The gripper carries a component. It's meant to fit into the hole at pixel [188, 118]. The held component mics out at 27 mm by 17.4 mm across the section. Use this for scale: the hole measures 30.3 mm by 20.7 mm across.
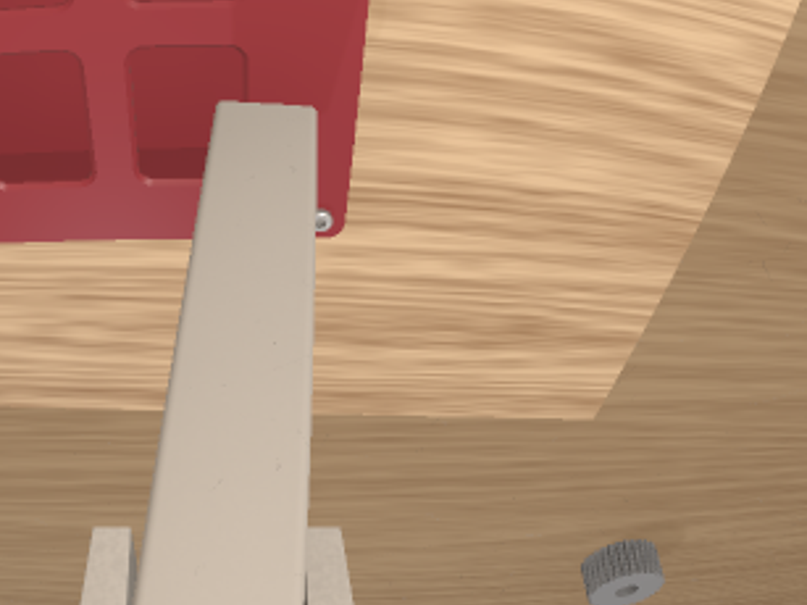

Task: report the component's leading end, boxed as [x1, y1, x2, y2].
[215, 100, 317, 226]
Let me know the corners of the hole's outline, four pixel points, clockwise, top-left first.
(128, 50), (243, 48), (242, 180), (139, 182)
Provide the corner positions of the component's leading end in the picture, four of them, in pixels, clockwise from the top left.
(215, 100), (317, 107), (306, 226), (215, 220)
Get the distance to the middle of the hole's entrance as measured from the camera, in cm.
16.7 cm
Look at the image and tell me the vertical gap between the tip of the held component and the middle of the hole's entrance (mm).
12.8 mm
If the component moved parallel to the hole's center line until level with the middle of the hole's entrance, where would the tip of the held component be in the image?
(261, 127)
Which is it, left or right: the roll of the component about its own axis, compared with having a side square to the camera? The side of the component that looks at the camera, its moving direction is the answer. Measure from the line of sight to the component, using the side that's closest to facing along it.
Left
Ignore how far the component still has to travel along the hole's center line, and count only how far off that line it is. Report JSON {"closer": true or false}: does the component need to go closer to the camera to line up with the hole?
{"closer": true}
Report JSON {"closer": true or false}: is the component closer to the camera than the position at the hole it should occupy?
{"closer": false}
